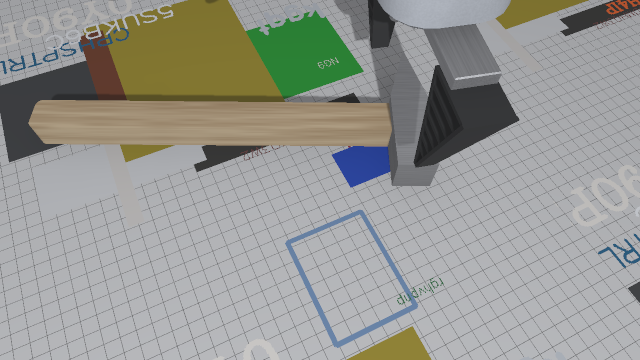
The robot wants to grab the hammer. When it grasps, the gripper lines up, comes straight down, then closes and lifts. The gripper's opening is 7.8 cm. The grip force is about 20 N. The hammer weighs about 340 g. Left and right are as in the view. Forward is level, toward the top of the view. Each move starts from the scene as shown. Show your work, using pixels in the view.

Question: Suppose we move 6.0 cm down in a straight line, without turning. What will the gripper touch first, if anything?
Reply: Path of the gripper's tip: (400, 99) to (384, 161)
Height above the table: 5.3 cm to -0.7 cm
After 5.4 cm, a finger hits the table at (361, 105).
Answer: The table

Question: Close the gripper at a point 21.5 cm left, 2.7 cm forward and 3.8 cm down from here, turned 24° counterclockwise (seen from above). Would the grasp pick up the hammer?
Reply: Open fingertips: (17, 63) and (60, 144)
Their height above the table: 1.4 cm
Way in: clear.
The fingers overlap it by 0.3 cm from their tips.
They meet a corner or a slope.
That's too steep for friction to hold.
Answer: No.

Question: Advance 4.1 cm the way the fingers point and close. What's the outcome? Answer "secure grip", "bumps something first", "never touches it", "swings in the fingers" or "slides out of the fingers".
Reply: Open fingertips: (371, 95) and (407, 200)
Their height above the table: 1.2 cm
Way in: clear.
The fingers overlap it by 1.1 cm from their tips.
Width at the pads: 5.2 cm
Once gripped, the pads press on it about 10° from head-on.
Weight: about 340 g
Center of mass: (381, 125), 1.6 cm horizontally from the middle of where it's gripped
The pads can hold that.
Answer: secure grip

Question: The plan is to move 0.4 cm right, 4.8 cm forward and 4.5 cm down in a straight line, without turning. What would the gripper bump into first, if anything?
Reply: Path of the gripper's tip: (400, 99) to (387, 89)
Height above the table: 5.3 cm to 0.7 cm
After 4.3 cm, a finger hits the hammer at (402, 144).
Answer: The hammer

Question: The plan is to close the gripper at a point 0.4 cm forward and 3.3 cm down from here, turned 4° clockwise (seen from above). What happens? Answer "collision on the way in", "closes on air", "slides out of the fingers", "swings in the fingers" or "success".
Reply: Open fingertips: (376, 81) and (405, 187)
Their height above the table: 2.0 cm
Way in: clear.
The fingers overlap it by 0.3 cm from their tips.
They meet a corner or a slope.
That's too steep for friction to hold.
Answer: slides out of the fingers

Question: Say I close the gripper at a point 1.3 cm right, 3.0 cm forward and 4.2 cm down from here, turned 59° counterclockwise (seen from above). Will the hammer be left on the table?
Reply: Open fingertips: (346, 90) and (465, 124)
Their height above the table: 1.1 cm
Way in: clear.
The fingers overlap it by 1.2 cm from their tips.
Width at the pads: 2.4 cm
Once gripped, the pads press on it about 10° from head-on.
Weight: about 340 g
Center of mass: (381, 125), 2.3 cm horizontally from the middle of where it's gripped
The pads can hold that.
Answer: No
